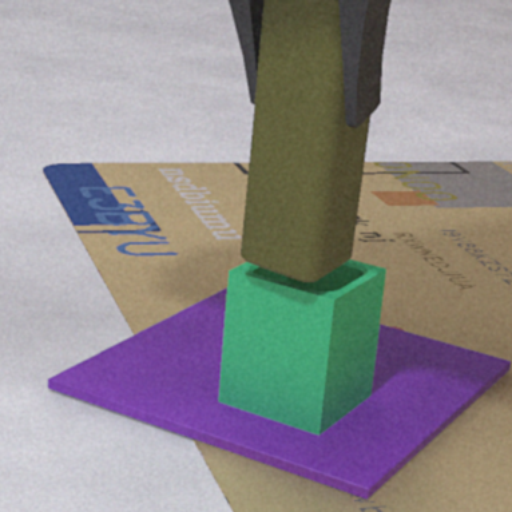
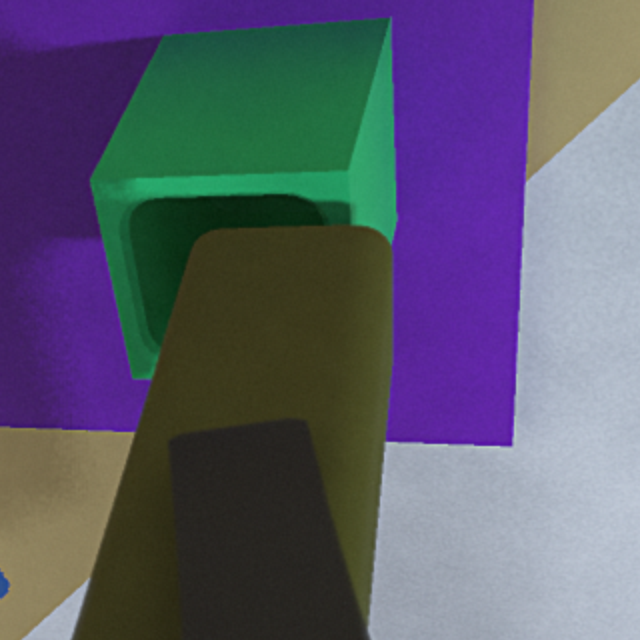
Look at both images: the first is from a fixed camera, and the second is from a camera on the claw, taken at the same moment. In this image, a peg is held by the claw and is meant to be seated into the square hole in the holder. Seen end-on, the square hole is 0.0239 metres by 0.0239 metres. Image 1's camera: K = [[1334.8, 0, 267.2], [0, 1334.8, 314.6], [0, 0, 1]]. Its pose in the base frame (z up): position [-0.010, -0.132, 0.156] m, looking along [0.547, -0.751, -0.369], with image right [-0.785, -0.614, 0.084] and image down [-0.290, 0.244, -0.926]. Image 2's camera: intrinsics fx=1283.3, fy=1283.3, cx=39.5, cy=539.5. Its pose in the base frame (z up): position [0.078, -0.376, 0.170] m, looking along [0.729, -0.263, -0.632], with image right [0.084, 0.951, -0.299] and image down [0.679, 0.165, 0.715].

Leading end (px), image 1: (296, 259)
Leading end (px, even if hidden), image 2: (293, 307)

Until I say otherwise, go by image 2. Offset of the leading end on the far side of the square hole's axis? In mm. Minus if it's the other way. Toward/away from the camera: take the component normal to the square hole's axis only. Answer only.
-3.5

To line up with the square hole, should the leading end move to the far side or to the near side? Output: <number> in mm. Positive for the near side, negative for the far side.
-3.5
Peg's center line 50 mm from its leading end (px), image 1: (318, 66)
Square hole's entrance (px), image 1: (309, 269)

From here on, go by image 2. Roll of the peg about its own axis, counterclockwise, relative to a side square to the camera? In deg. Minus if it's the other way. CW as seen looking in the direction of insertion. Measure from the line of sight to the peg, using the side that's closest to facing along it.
12
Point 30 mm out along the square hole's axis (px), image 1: (320, 157)
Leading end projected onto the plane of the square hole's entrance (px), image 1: (294, 278)

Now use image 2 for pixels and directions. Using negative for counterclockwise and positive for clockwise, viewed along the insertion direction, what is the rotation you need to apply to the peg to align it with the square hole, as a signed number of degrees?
-2°

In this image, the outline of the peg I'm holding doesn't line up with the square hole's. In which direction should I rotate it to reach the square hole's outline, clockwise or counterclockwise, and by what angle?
Counterclockwise, 2°.

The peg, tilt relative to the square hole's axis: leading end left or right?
Left
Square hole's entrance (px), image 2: (229, 285)
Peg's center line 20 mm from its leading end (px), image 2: (273, 411)

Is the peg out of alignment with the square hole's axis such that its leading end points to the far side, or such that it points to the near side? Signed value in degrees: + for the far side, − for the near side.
4

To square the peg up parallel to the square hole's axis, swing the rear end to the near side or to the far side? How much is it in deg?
Far side, 4 deg
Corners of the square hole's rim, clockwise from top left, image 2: (120, 203), (320, 197), (333, 363), (151, 360)
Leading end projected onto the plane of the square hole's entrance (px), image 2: (301, 281)
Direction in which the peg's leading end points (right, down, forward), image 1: [-0.09, 0.89, 0.45]

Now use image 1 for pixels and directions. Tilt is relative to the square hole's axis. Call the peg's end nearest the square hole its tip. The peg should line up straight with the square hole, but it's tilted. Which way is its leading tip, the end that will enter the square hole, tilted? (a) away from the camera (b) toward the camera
a
